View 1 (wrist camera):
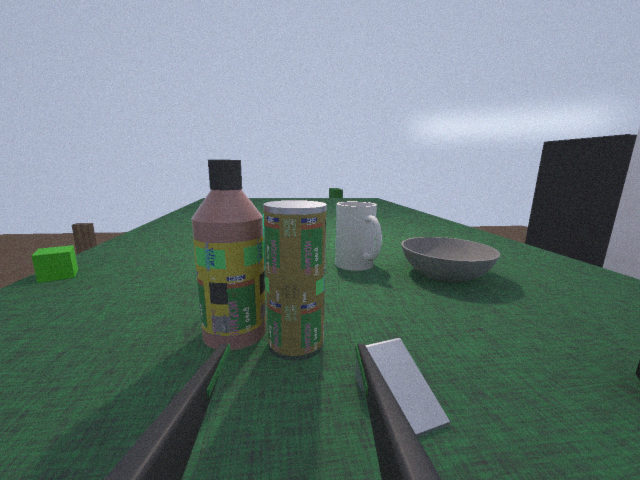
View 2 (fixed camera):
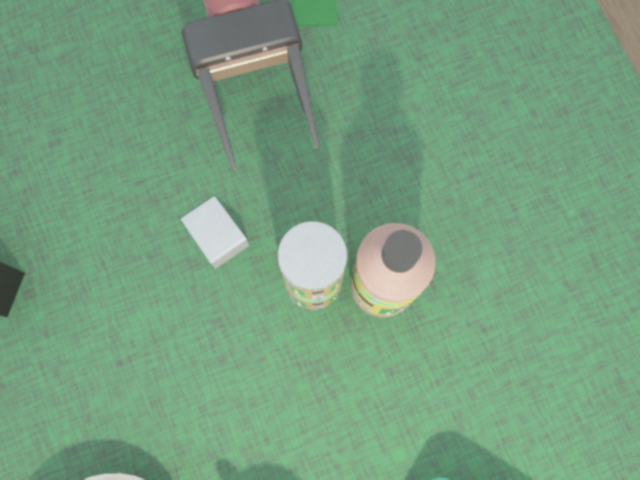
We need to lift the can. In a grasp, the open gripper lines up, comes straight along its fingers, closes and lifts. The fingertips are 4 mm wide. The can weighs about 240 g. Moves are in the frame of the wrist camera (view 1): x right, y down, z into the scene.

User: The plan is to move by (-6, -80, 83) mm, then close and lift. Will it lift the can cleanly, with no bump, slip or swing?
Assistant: Yes
